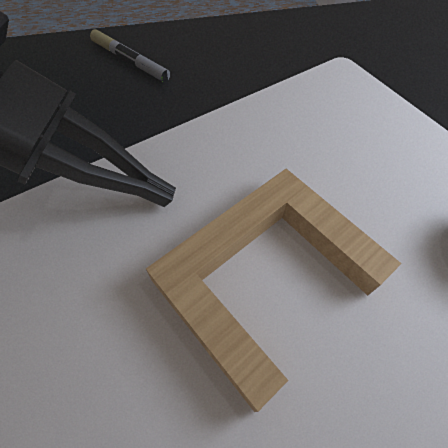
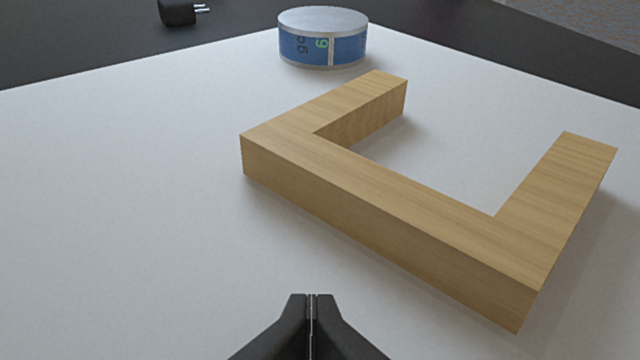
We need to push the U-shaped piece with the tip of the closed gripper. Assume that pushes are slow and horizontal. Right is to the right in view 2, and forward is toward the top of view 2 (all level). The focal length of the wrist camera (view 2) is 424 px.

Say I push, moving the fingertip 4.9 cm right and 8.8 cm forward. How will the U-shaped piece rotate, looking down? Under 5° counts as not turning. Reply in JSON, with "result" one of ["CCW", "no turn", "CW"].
{"result": "no turn"}

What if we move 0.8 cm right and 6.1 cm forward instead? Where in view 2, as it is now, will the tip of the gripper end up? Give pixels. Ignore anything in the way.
(328, 211)
